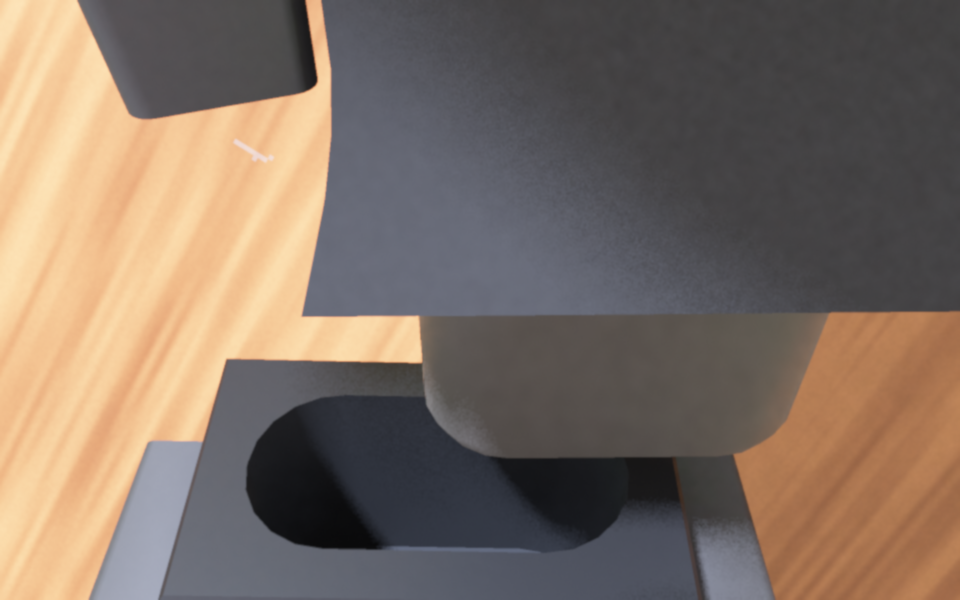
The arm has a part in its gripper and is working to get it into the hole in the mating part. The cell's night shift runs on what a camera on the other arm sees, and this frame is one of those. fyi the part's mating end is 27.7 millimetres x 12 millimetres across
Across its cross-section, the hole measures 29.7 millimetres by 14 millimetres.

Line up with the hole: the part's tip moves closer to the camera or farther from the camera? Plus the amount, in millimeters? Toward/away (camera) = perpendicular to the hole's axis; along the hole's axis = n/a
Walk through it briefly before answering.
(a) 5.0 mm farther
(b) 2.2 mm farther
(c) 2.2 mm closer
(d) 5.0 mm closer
Tip at x=604, y=395, hole at x=438, y=468
Gap along the axis ≈ 4.9 mm
Pushed straight in, it lands at x=596, y=433
Its miss has a component of 52.6 px farther from the camera
Scale that way ≈ 10.48 px/mm
Offset = 52.6 / 10.48 = 5.0 mm
Answer: d
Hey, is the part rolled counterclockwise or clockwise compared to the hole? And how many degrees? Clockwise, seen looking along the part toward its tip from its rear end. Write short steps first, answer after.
Across its tip, its midline runs from x=436, y=396 to x=773, y=394
Matched to the hole, that would run from x=436, y=395 to x=773, y=395
So it's rolled about 1° counterclockwise
Answer: Counterclockwise, 1°
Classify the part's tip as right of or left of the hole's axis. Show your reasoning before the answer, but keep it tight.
Tip at x=604, y=395, hole at x=438, y=468
Gap along the axis ≈ 4.9 mm
Pushed straight in, it lands at x=596, y=433
Its miss has a component of 154.2 px right
Scale that way ≈ 12.61 px/mm
Offset = 154.2 / 12.61 = 12.2 mm
Answer: Right
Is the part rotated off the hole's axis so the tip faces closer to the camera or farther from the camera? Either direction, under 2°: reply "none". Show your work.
Tip at x=604, y=395
30 mm back along its center line: x=660, y=30
If it were straight, that would be at x=679, y=35
The difference has a component of 4.5 px farther from the camera
At about 9.34 px/mm, that's 4.5 / 9.34 = 0.5 mm
Its rear end leans asin(0.5 / 30) = 1° that way, so its tip points closer to the camera
Answer: none
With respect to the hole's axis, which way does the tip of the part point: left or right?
Right
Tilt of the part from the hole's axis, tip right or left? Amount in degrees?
Right, 2°
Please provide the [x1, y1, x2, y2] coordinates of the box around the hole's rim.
[245, 395, 627, 552]
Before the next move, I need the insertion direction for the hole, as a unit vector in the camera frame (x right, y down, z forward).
[-0.03, 0.70, 0.71]
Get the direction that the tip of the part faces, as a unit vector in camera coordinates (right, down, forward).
[0.00, 0.72, 0.70]
